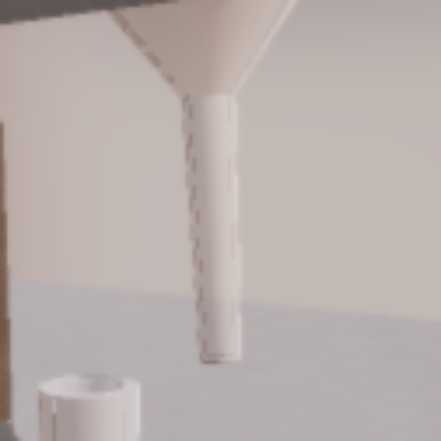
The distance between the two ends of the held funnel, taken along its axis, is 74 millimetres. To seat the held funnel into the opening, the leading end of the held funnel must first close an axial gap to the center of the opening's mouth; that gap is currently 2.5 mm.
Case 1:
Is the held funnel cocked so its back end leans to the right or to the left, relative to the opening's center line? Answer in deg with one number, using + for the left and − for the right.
2

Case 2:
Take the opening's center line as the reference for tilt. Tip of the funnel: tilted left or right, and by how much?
Right by 2°

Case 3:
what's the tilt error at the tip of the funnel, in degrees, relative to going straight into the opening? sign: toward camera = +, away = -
+8°

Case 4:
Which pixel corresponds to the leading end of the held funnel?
x=220, y=361

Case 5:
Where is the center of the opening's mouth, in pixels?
x=88, y=385

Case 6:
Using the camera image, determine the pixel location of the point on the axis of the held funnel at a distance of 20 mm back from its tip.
x=213, y=206

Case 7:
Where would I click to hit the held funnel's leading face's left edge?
x=199, y=362

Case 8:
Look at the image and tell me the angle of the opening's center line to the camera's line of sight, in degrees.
77°

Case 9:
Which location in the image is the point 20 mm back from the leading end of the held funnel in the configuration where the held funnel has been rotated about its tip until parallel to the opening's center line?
x=220, y=207

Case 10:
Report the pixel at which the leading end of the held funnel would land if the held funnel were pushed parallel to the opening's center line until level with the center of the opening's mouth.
x=220, y=380

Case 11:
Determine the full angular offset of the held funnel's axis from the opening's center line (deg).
8°
